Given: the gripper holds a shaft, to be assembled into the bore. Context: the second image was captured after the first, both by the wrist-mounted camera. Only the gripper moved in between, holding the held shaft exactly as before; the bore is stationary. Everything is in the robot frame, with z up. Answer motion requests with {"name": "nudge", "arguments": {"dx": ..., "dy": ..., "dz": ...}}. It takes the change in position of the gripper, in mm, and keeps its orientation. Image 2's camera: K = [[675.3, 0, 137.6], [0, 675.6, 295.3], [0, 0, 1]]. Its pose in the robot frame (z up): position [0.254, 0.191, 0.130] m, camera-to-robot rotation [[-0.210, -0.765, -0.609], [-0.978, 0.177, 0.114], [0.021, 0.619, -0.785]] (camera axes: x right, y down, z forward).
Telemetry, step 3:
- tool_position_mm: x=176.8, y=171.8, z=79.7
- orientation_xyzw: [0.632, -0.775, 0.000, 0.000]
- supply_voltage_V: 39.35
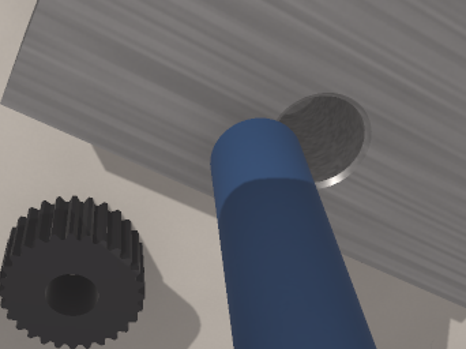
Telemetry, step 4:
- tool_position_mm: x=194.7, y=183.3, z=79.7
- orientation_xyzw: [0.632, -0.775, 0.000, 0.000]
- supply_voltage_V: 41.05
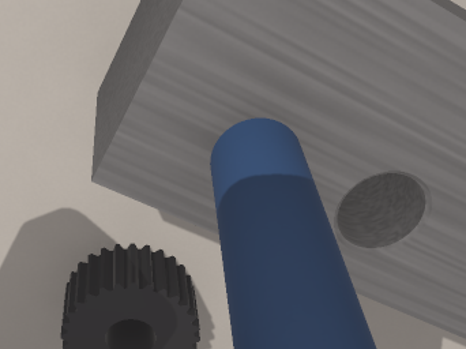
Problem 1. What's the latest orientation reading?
[0.632, -0.775, 0.000, 0.000]
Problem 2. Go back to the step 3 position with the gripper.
{"name": "nudge", "arguments": {"dx": -17.9, "dy": -11.5, "dz": 0.0}}
